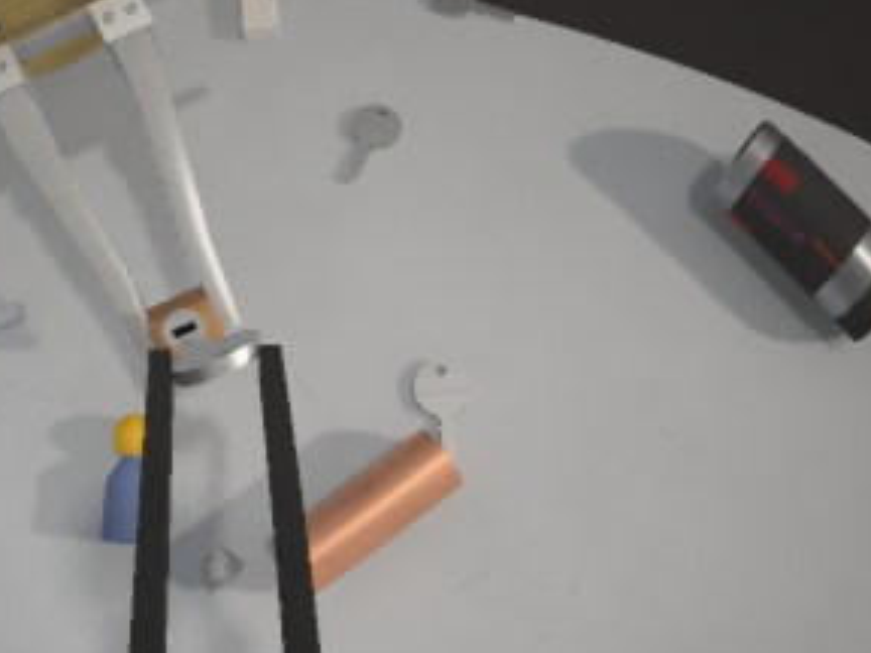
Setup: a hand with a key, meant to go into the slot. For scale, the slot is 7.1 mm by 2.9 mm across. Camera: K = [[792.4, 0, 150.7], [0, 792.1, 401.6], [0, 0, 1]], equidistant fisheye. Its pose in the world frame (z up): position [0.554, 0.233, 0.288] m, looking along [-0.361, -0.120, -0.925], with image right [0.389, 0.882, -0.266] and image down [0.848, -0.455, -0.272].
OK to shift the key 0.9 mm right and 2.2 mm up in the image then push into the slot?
Not yet. That move goes the wrong way. Tilt the key's rear end 9° left and 7° down in the image, pivoting on its tip. Move the key 0.9 mm right and 2.2 mm down in the image. Then push it straight in.
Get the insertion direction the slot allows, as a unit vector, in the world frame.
[-0.59, 0.00, -0.80]
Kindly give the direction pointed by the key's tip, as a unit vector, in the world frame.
[-0.56, -0.19, -0.81]
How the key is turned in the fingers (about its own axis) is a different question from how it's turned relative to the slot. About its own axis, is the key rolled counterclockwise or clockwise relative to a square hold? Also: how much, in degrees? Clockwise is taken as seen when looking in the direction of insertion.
Can't tell exactly from this view: probably between 11° counterclockwise and 44° counterclockwise. A closer look or another angle would help.
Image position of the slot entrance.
[184, 330]
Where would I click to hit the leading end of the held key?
[187, 343]
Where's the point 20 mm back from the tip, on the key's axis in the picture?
[205, 351]
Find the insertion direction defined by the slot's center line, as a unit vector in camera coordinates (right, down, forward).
[-0.02, -0.29, 0.96]
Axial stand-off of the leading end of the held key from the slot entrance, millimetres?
Unclear from nearly end-on: roughly 7 to 32 mm. A look from the side would help.
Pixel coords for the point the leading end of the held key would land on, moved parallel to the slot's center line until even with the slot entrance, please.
[181, 322]
